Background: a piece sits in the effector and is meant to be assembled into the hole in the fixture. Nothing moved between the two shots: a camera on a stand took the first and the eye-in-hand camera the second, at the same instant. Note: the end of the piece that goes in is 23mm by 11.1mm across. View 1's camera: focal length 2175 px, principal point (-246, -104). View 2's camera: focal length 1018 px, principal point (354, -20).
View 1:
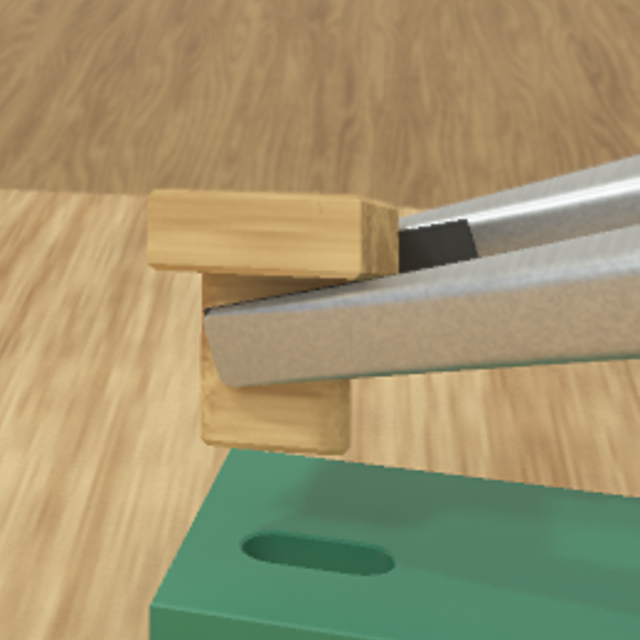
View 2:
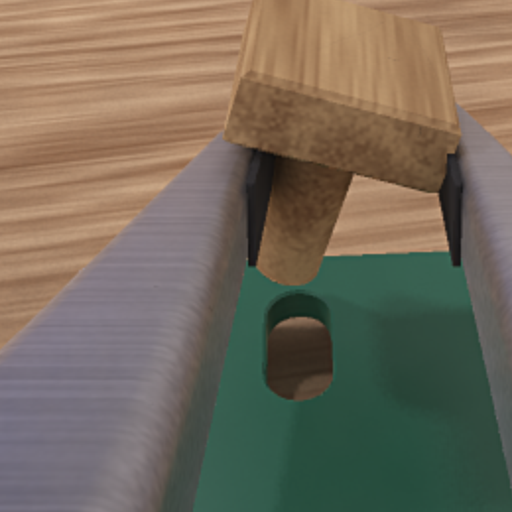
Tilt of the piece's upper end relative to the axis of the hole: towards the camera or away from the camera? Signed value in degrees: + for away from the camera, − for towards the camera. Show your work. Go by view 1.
If it were straight, the piece would be seen about 68° from end-on
It's seen about 86° from end-on
Its upper end leans 86 - 68 = 18° away from the camera, so its leading end points towards the camera
Answer: 18

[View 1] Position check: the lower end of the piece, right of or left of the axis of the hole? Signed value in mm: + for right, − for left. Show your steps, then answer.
Leading end at (274, 449), hole at (317, 552)
Gap along the axis ≈ 16.6 mm
Pushed straight in, it lands at (273, 551)
Its miss has a component of 44.0 px left
Scale that way ≈ 6.64 px/mm
Offset = 44.0 / 6.64 = 6.6 mm
Answer: -6.6

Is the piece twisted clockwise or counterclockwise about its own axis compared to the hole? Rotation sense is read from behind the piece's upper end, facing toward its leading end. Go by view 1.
clockwise
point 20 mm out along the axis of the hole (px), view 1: (318, 429)
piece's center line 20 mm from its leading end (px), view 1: (275, 318)
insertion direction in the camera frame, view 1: [0.03, 0.99, 0.13]
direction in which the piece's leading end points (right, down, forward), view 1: [-0.05, 0.99, -0.16]
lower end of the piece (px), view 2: (285, 241)
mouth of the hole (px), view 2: (299, 341)
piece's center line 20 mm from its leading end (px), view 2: (319, 145)
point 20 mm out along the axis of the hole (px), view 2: (295, 253)
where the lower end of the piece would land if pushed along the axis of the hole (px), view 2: (288, 313)

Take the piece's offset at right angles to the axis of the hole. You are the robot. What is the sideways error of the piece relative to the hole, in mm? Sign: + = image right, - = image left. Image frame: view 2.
-1.6 mm

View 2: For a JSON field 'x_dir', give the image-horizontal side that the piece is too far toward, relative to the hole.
left
